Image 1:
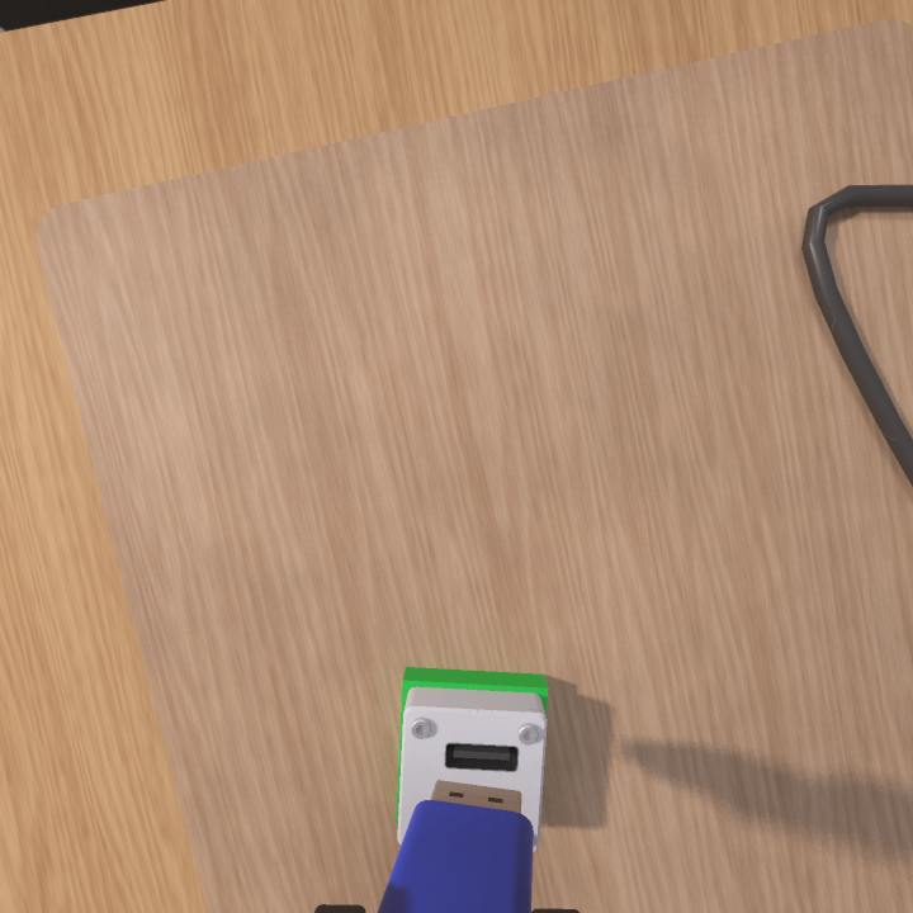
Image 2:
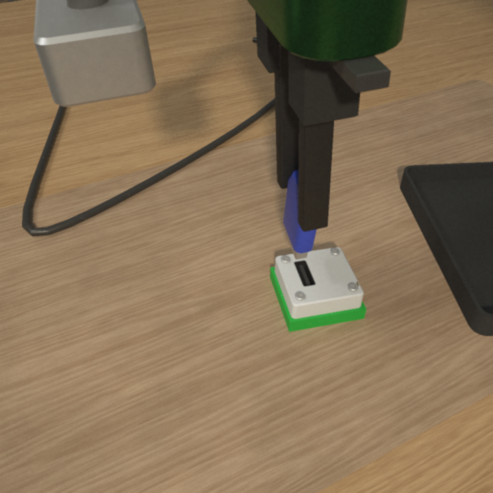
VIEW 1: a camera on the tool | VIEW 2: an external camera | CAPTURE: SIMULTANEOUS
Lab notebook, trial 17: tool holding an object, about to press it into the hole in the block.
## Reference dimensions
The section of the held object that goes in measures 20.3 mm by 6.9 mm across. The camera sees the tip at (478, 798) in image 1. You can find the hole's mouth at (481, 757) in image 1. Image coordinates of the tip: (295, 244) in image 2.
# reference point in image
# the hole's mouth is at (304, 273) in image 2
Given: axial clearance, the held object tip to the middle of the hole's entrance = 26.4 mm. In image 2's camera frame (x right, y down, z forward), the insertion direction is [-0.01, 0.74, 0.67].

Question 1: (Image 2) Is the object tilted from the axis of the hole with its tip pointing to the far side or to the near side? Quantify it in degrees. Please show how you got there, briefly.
Tip at (295, 244)
10 mm back along its center line: (297, 233)
If it were straight, that would be at (297, 231)
The difference has a component of 1.8 px to the near side
At about 1.2 px/mm, that's 1.8 / 1.2 = 1.5 mm
Its tail end leans asin(1.5 / 10) = 9° that way, so its tip points to the far side
Final answer: Far side, 9°
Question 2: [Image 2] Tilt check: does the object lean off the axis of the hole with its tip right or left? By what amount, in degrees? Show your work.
Tip at (295, 244)
10 mm back along its center line: (297, 233)
If it were straight, that would be at (297, 231)
The difference has a component of 0.9 px right
At about 1.85 px/mm, that's 0.9 / 1.85 = 0.5 mm
Its tail end leans asin(0.5 / 10) = 3° that way, so its tip points left
Final answer: Left, 3°
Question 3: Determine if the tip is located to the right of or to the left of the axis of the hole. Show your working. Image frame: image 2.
Tip at (295, 244), hole at (304, 273)
Gap along the axis ≈ 26.4 mm
Pushed straight in, it lands at (292, 277)
Its miss has a component of 11.1 px left
Scale that way ≈ 1.69 px/mm
Offset = 11.1 / 1.69 = 6.6 mm
Final answer: Left
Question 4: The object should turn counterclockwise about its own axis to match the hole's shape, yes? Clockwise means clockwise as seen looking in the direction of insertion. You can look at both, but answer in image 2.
No
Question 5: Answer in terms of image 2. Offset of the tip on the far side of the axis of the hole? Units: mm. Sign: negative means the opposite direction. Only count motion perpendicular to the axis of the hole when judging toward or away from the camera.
-4.7
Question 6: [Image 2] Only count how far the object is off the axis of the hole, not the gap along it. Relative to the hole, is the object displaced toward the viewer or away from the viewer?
Toward the viewer
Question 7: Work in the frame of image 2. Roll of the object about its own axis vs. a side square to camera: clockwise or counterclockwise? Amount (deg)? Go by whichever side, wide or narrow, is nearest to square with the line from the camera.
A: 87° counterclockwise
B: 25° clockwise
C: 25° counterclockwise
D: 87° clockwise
C
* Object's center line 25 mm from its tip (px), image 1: (459, 895)
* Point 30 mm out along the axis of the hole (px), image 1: (485, 843)
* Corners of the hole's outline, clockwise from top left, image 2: (293, 262), (305, 260), (315, 284), (303, 286)
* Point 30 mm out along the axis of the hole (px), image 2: (308, 235)
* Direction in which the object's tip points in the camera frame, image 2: [-0.04, 0.63, 0.78]
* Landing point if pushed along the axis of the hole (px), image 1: (475, 730)
